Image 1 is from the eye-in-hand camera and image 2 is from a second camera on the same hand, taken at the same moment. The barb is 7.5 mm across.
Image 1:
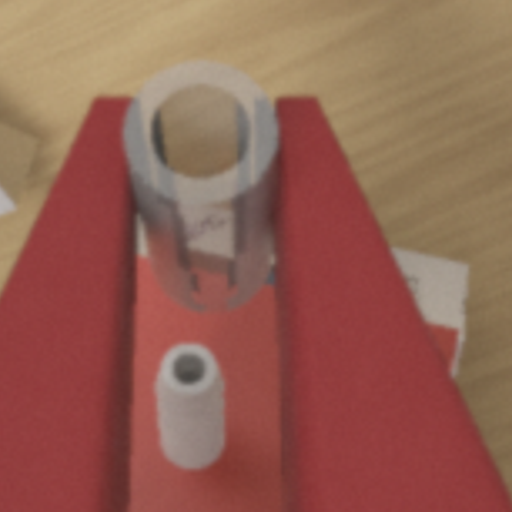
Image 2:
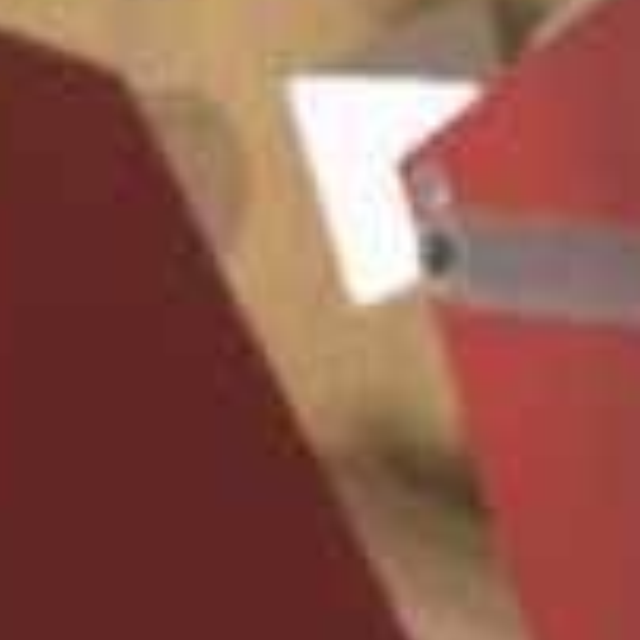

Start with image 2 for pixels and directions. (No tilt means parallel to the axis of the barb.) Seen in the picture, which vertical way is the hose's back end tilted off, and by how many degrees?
Down, 9°

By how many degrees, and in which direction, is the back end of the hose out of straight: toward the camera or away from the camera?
7°, toward the camera

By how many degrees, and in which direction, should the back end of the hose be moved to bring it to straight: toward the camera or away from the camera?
7°, away from the camera

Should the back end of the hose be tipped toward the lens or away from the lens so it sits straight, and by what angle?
Away from the lens, 7°

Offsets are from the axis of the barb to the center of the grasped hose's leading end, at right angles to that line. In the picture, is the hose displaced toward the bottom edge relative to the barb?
No

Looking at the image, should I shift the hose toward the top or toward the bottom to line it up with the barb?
Shift it toward the bottom of the image.

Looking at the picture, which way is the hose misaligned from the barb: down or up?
Up
